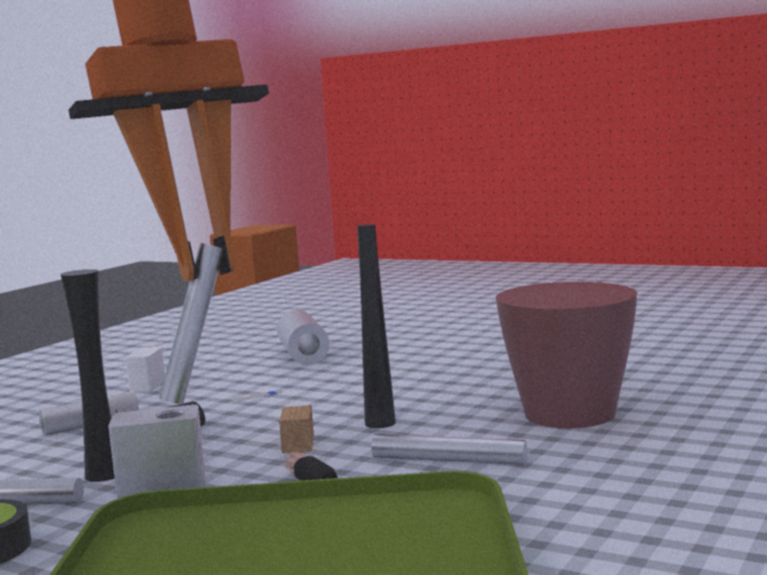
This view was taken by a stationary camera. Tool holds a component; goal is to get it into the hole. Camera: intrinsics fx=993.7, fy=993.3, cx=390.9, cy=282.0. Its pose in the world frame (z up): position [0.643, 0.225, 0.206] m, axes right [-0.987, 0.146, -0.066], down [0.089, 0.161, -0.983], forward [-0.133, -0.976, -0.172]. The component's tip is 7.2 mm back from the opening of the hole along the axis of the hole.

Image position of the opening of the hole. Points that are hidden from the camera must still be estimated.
(170, 414)
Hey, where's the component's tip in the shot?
(171, 400)
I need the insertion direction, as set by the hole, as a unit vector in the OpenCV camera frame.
[0.07, 0.98, 0.17]
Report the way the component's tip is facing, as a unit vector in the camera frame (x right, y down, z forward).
[-0.25, 0.97, -0.03]
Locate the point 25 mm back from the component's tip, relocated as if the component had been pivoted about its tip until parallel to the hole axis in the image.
(166, 358)
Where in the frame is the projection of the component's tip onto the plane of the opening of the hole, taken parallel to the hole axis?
(172, 413)
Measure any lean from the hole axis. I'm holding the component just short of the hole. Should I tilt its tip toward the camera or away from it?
Away from the camera.
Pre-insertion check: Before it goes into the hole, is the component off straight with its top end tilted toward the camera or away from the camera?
Its top end is tilted 7.0° away from the camera.
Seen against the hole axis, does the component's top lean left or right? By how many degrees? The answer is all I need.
20.4° right
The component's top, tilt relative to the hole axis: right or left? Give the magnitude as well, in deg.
20.4° right
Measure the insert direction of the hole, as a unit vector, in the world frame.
[0.00, 0.00, -1.00]
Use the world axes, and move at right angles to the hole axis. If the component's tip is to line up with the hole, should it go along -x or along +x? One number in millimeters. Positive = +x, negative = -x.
1.3
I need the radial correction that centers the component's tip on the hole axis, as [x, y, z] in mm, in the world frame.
[1.3, 1.3, 0.0]
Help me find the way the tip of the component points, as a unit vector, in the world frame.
[0.34, 0.15, -0.93]
